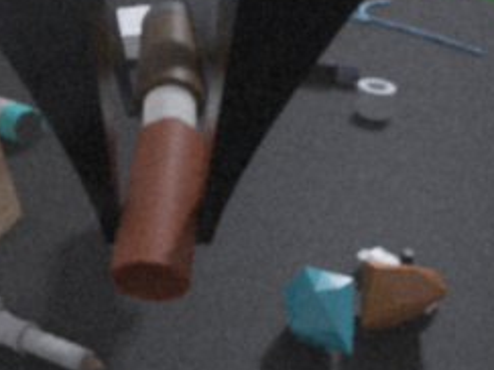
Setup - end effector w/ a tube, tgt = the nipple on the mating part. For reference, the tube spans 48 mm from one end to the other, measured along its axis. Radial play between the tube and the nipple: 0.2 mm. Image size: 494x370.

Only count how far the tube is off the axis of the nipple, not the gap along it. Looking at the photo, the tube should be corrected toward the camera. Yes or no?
No
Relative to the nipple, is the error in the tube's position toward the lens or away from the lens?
Toward the lens
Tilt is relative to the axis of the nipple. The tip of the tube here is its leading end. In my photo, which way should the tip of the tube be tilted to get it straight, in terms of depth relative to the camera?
Away from the camera
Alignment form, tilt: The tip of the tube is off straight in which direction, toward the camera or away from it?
The tip is off straight by 8° toward the camera.
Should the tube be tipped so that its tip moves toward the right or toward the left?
Its tip should move toward the left.
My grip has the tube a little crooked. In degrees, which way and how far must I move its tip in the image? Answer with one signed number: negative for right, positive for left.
6°
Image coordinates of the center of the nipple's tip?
(169, 133)
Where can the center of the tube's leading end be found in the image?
(170, 143)
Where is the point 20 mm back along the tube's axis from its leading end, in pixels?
(162, 194)
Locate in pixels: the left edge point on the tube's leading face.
(136, 140)
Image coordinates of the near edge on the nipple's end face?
(169, 116)
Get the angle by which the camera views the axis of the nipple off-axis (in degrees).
37°
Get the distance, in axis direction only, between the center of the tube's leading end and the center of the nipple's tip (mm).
9 mm
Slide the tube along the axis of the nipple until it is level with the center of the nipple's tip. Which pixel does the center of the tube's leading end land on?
(169, 125)
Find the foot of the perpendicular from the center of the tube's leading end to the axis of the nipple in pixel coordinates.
(169, 151)
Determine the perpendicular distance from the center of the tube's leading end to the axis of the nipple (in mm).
3 mm
